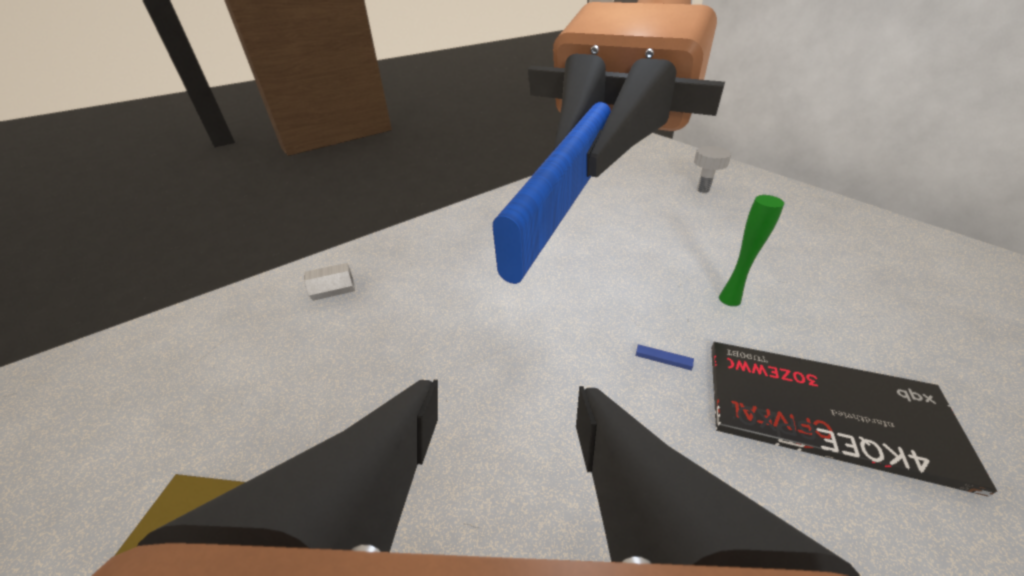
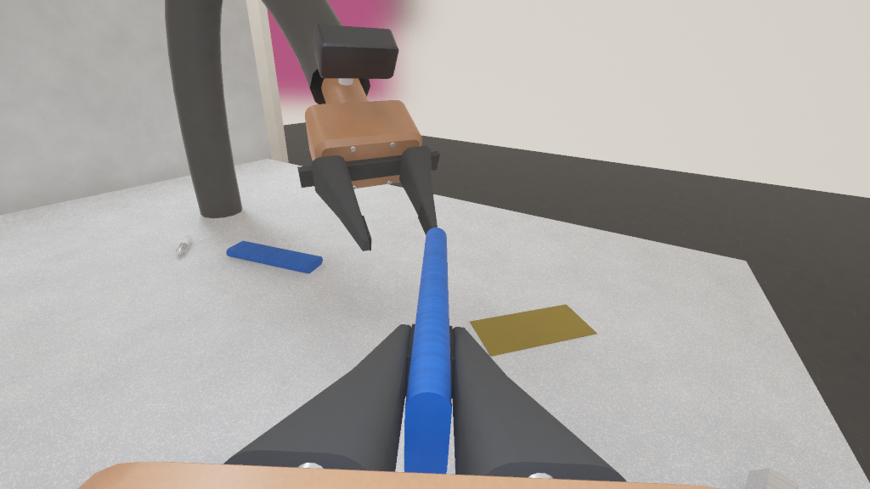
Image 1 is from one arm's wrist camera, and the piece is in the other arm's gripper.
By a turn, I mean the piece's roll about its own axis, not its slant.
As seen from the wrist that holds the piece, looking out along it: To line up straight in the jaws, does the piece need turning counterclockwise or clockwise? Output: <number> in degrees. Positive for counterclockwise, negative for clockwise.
0

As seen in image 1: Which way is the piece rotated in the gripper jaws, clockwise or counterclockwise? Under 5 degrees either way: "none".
none

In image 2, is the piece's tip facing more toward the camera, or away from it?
away
